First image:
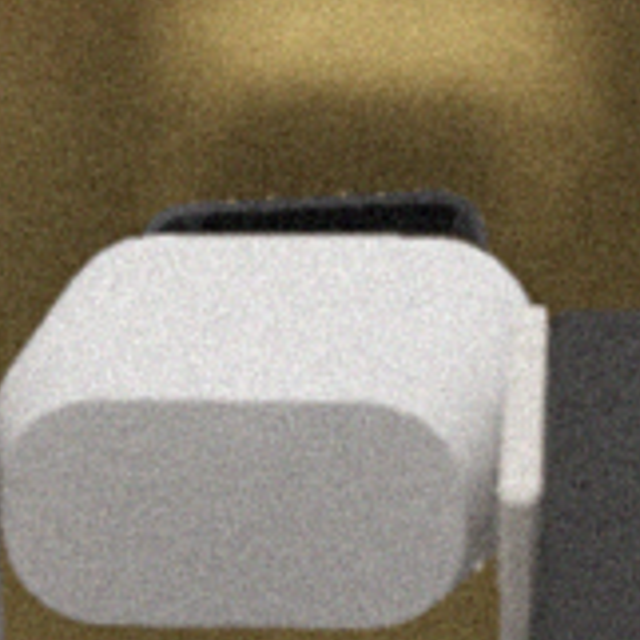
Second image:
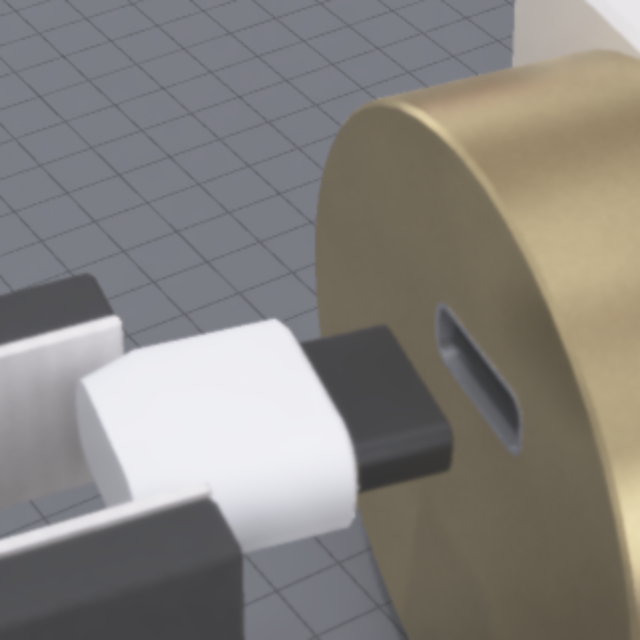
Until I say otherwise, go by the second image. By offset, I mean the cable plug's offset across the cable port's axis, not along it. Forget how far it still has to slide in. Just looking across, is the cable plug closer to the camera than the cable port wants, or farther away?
closer

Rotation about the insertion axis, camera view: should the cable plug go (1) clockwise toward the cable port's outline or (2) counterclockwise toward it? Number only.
2

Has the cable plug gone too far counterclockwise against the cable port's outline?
No

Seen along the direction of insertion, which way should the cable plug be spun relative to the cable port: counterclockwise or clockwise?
It should be spun counterclockwise.

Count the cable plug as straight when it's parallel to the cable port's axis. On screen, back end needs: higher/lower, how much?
Lower, 2°
